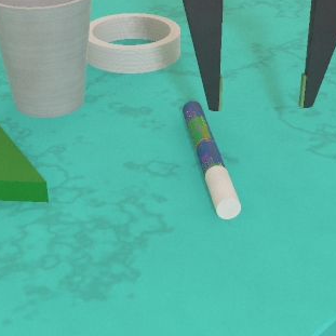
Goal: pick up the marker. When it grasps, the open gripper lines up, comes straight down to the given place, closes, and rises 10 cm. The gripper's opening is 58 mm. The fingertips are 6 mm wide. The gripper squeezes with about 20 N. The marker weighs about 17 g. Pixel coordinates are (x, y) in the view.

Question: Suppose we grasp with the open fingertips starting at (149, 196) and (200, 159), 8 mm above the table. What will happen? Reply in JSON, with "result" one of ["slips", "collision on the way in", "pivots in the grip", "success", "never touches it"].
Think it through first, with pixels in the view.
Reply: Way in: a finger hits the marker at (208, 148).
Answer: {"result": "collision on the way in"}
